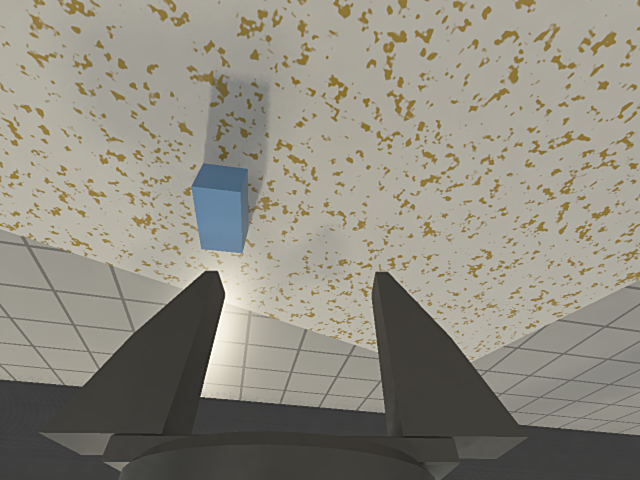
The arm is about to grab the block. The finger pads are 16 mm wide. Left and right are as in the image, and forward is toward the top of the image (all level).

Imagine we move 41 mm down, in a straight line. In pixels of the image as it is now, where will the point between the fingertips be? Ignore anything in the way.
(302, 217)

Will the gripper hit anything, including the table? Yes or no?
Yes

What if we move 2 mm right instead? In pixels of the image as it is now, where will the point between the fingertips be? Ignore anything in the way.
(302, 282)

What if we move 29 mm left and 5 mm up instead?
(221, 292)

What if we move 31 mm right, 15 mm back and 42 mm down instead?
(363, 238)

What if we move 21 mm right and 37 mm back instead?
(344, 331)
